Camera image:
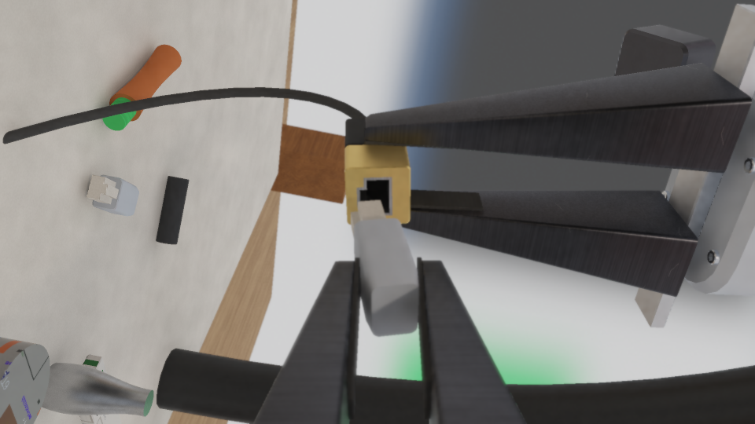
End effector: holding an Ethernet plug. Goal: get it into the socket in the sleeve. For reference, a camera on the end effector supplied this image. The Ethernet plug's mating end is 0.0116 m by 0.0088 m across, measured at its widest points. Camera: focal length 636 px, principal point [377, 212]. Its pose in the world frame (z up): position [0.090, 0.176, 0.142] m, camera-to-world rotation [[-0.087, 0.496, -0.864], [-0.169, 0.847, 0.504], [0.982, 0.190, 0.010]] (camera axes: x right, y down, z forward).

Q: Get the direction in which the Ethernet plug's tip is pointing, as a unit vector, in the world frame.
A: [-0.97, 0.03, -0.24]

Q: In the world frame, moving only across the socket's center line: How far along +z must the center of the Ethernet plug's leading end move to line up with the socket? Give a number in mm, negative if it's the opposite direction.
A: 2.9

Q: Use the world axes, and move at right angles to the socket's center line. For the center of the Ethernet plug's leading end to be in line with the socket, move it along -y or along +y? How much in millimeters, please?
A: -y, 1.4 mm

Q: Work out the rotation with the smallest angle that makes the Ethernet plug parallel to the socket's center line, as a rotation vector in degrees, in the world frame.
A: [0, 6, 2]

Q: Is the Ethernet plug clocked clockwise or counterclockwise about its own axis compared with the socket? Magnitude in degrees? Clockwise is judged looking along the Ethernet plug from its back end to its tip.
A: Clockwise, 1 degree

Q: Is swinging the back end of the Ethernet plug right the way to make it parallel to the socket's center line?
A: No

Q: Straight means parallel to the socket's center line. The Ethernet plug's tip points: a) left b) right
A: a

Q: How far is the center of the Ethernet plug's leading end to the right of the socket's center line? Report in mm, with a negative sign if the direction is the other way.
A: -3.1

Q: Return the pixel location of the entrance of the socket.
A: [378, 196]

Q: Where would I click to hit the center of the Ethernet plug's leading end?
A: [369, 217]

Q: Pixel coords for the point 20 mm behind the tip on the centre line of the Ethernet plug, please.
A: [379, 255]

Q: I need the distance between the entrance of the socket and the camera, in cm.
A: 19.7 cm

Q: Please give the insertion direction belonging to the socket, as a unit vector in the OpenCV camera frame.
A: [-0.04, -0.52, 0.86]

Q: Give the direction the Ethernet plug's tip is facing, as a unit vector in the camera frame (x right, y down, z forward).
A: [-0.15, -0.50, 0.85]

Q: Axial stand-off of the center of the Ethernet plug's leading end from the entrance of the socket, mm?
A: 10.6 mm

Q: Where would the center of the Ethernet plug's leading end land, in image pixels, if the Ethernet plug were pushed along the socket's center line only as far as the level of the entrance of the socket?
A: [368, 199]

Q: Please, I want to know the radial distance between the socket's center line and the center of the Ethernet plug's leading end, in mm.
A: 3.2 mm
